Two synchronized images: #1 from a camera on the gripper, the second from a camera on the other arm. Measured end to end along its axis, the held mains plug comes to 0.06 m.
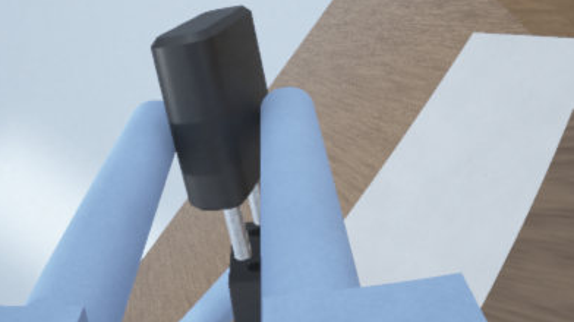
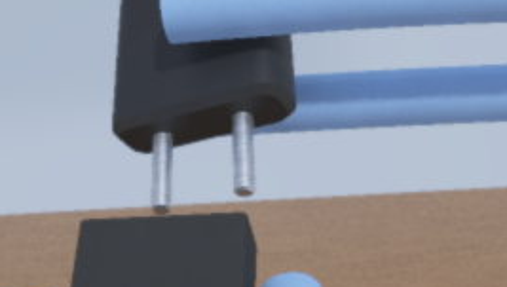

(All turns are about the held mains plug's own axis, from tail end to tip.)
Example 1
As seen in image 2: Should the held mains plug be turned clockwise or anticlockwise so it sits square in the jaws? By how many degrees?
14° clockwise
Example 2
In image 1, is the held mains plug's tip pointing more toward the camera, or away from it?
Away
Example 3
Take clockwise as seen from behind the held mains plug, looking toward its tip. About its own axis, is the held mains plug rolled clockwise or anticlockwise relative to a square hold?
Clockwise
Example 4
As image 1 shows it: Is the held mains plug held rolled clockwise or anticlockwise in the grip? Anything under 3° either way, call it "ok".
Clockwise
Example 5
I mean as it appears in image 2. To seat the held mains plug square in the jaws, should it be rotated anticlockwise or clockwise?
Clockwise
